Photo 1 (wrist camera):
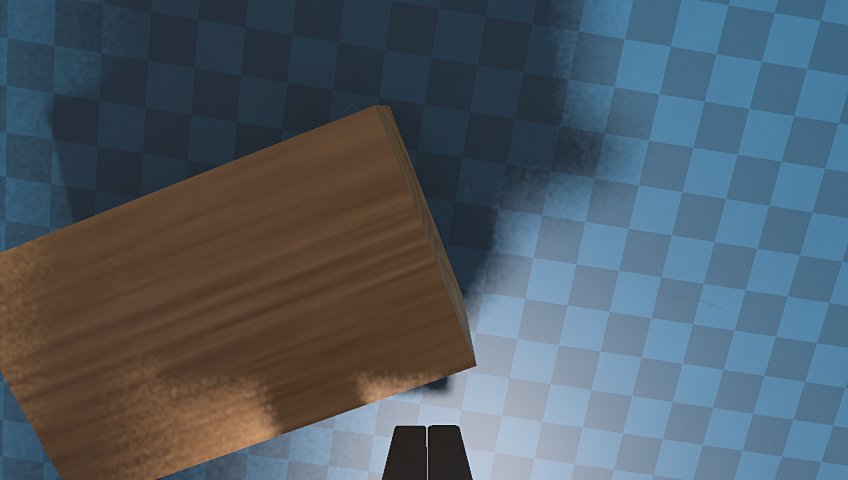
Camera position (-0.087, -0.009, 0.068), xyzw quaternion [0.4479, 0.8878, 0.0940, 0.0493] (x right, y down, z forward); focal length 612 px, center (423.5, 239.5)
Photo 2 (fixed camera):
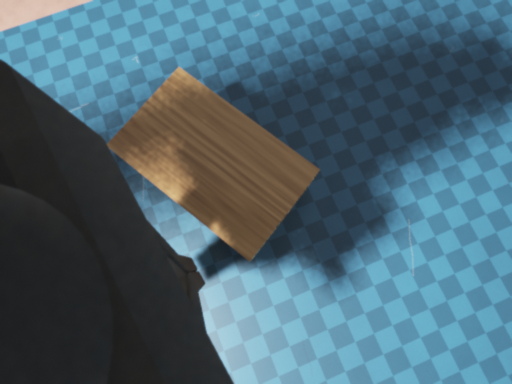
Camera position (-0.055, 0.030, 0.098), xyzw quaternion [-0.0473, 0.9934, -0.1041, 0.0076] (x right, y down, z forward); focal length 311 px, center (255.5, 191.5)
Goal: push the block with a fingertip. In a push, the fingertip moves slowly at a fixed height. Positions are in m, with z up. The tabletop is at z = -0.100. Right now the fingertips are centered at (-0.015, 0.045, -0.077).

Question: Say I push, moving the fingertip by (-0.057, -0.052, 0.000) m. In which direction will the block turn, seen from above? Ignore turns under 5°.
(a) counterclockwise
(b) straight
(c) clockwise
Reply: a
